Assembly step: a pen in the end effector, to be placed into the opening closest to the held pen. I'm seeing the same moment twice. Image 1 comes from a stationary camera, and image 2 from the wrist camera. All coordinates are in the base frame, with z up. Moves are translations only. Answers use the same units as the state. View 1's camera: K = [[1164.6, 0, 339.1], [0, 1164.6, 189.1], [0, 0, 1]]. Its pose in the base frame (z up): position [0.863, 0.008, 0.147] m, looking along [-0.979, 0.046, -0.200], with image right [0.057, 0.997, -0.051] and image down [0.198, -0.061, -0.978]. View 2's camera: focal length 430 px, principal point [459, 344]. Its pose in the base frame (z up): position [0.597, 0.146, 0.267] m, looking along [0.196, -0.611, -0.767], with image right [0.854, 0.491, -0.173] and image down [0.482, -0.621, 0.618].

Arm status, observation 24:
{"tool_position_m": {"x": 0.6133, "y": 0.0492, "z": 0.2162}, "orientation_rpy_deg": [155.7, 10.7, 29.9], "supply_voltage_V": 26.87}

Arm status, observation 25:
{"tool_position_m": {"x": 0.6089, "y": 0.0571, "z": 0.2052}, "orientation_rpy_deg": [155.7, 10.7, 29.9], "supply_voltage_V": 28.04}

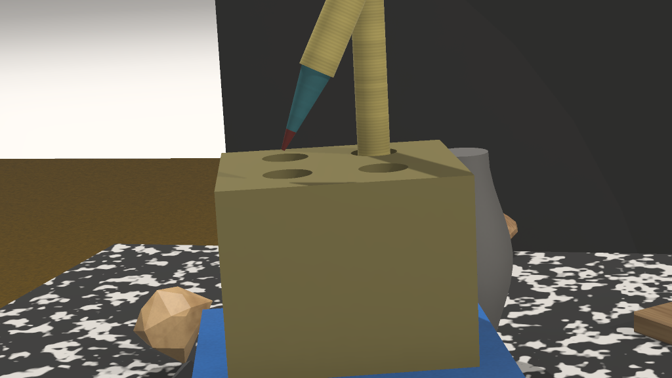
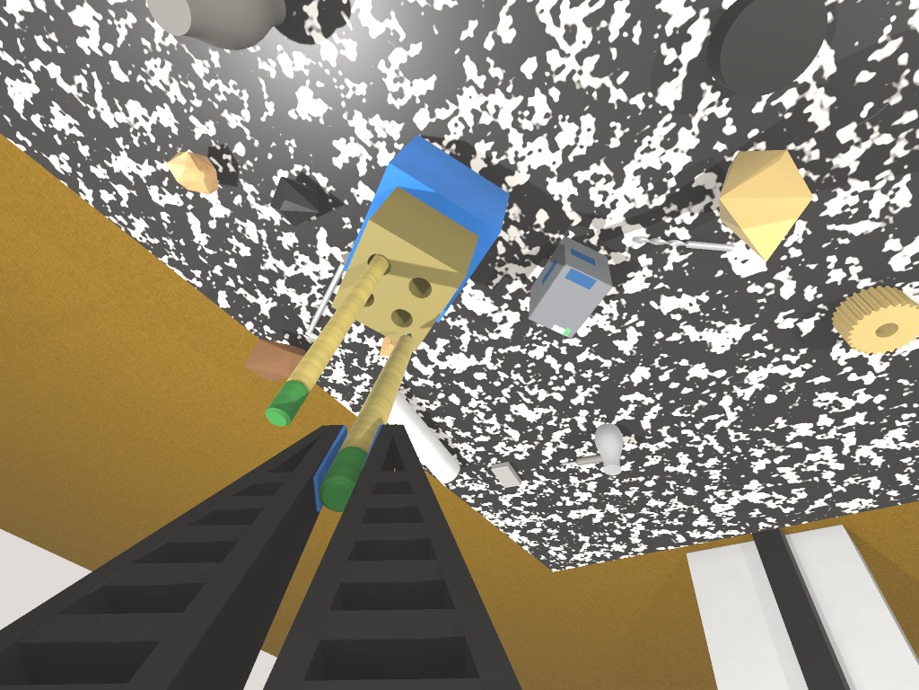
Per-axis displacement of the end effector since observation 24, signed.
{"x": -0.0044, "y": 0.0079, "z": -0.0110}

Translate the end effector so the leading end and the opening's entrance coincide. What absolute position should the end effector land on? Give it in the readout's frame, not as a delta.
{"x": 0.6019, "y": 0.0578, "z": 0.1986}

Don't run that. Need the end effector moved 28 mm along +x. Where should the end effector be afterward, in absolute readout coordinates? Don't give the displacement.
{"x": 0.6369, "y": 0.0571, "z": 0.2052}

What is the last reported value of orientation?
[155.7, 10.7, 29.9]
